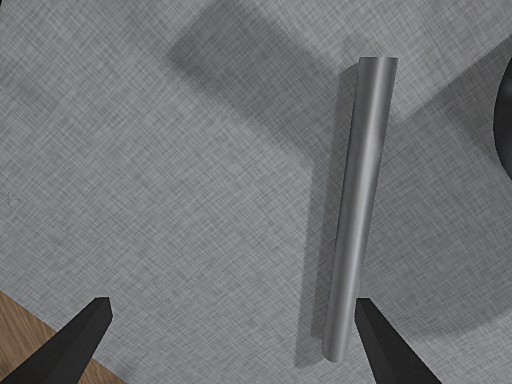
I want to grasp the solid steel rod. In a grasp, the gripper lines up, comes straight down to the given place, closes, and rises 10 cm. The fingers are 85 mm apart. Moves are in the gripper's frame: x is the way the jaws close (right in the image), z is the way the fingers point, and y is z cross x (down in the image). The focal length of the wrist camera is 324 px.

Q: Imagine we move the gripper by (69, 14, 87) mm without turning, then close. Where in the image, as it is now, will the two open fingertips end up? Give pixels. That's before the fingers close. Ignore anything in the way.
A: (287, 228) and (427, 228)

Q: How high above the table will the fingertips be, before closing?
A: 9 mm

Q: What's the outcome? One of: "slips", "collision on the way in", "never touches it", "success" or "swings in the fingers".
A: success
